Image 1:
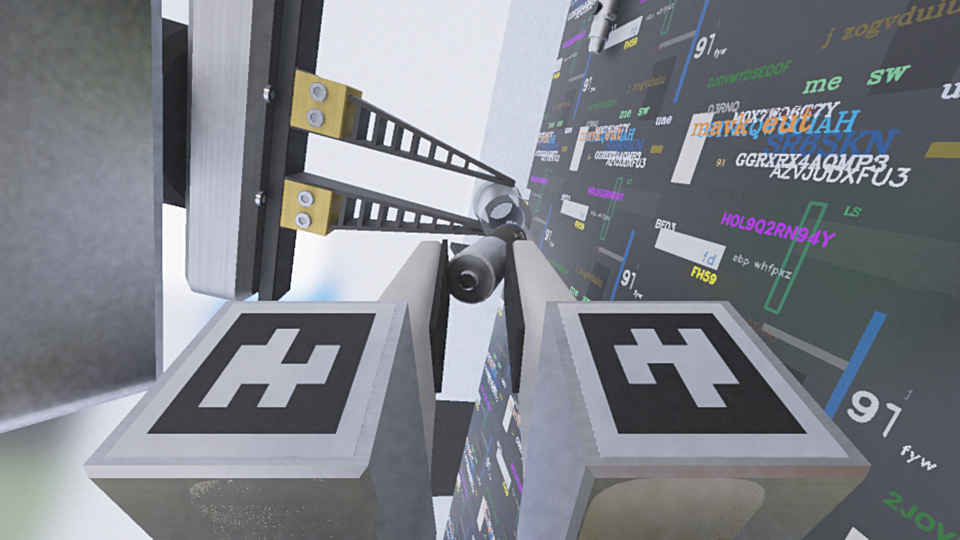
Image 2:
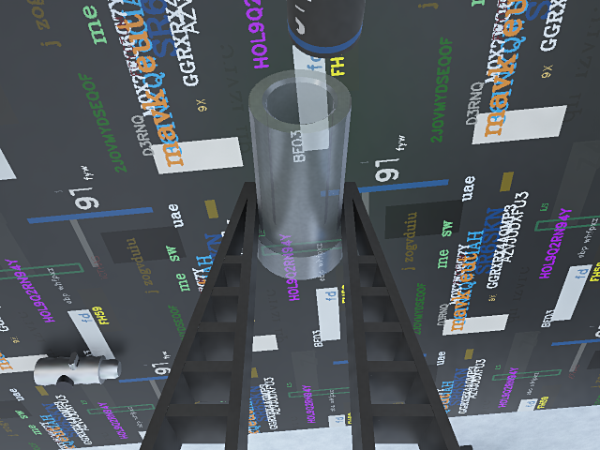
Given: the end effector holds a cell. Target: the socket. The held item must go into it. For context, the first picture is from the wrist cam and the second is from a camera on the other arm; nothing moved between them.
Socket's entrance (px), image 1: [506, 220]
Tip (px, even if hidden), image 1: [509, 240]
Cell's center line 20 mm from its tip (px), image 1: [495, 254]
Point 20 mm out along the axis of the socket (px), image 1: [515, 236]
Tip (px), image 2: [324, 30]
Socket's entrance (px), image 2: [300, 99]
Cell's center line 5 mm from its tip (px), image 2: [325, 4]
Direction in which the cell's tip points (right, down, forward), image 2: [0.01, 0.36, 0.93]
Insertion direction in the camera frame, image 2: [0.00, 0.64, 0.77]
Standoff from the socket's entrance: 11.8 mm
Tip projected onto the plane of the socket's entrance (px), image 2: [321, 97]
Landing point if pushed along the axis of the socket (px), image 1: [505, 231]
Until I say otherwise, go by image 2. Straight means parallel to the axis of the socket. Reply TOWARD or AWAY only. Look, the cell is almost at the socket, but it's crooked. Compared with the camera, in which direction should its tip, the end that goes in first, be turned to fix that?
TOWARD
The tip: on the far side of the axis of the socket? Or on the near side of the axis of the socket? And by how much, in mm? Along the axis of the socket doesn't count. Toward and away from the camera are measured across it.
0.6 mm to the far side
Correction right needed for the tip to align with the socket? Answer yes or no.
No
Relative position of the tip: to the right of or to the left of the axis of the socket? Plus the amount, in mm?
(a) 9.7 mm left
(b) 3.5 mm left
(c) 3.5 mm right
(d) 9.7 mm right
c
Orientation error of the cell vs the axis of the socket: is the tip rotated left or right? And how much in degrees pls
0°
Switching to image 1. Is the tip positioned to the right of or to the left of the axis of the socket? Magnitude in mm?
0.4 mm left
